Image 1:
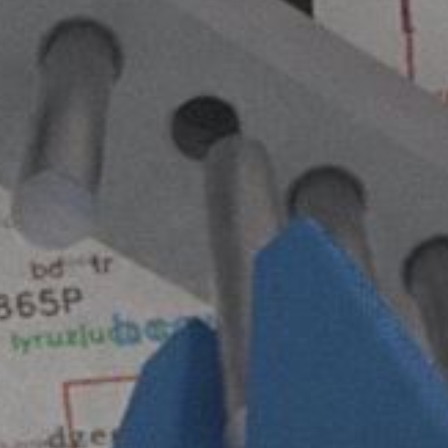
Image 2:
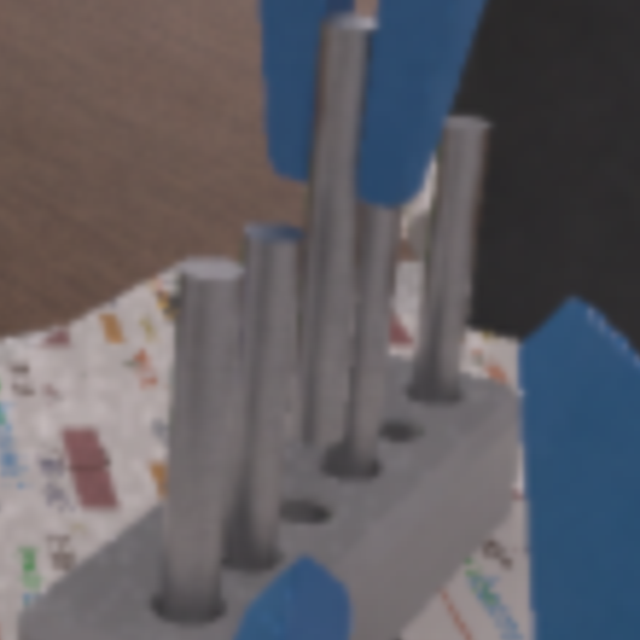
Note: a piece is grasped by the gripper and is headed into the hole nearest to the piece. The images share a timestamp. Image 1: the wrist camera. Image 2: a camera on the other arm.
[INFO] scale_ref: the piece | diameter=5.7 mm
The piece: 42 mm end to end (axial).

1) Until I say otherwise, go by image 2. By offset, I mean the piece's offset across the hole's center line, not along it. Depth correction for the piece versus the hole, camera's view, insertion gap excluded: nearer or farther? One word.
farther
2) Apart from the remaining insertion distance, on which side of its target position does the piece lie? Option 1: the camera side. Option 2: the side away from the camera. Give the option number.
1
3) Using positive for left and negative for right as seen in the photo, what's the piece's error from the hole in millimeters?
-1 mm
